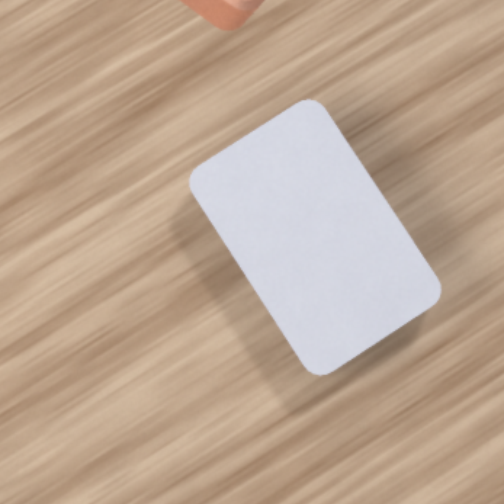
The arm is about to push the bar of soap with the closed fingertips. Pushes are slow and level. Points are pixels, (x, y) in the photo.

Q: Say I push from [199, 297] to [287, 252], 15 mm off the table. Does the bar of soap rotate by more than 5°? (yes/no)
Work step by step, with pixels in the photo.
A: In the photo, it goes mostly right.
The center of mass is at [314, 239].
The push's line passes through the center of mass.
Pushing right, through the center of mass, slides it with almost no turn.
Answer: no
